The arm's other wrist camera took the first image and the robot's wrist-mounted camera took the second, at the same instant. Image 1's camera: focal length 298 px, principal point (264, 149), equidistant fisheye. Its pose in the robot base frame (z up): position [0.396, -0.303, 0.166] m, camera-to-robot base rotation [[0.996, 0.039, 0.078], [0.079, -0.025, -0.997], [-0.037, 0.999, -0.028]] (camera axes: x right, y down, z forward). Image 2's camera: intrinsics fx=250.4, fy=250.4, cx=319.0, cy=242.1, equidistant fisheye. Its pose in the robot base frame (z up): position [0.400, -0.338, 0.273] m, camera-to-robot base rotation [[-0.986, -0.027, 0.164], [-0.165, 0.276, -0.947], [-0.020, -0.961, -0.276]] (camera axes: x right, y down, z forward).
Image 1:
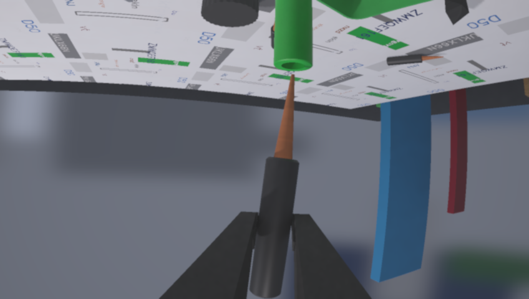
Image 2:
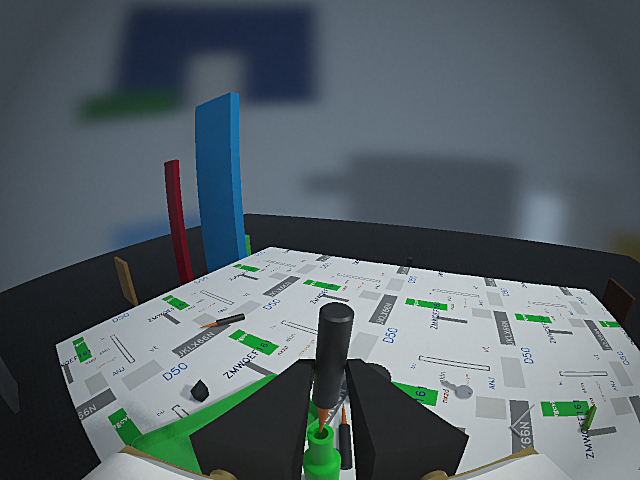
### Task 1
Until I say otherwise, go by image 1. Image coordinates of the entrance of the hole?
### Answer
(293, 66)
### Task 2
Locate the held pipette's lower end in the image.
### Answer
(293, 74)
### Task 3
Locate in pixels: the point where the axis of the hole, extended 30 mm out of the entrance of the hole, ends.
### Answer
(291, 137)
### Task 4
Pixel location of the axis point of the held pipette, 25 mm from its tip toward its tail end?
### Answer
(286, 134)
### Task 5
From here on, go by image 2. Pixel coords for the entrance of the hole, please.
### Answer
(320, 433)
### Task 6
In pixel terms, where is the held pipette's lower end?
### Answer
(320, 431)
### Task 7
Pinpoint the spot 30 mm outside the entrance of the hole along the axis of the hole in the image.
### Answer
(319, 406)
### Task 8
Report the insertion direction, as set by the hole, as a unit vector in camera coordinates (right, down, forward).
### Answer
[0.02, 0.96, 0.28]
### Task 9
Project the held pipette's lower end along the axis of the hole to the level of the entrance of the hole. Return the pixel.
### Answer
(320, 434)
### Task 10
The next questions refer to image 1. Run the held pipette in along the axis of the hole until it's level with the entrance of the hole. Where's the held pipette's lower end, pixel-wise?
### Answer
(293, 65)
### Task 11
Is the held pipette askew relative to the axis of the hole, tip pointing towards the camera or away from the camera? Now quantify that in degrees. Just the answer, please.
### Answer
2° away
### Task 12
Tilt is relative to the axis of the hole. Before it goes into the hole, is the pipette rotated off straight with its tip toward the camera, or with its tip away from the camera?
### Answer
It's rotated with its tip away from the camera.
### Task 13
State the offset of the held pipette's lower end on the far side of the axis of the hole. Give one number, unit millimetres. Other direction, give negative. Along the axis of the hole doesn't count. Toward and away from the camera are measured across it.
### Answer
-1.0
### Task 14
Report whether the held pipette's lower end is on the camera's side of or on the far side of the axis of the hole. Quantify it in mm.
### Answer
1.0 mm to the camera's side
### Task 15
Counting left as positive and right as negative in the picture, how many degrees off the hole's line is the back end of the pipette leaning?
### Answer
5°
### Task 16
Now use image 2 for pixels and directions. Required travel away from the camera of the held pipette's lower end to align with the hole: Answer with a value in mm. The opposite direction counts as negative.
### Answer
1.0
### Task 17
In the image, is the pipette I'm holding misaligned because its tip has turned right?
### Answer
No
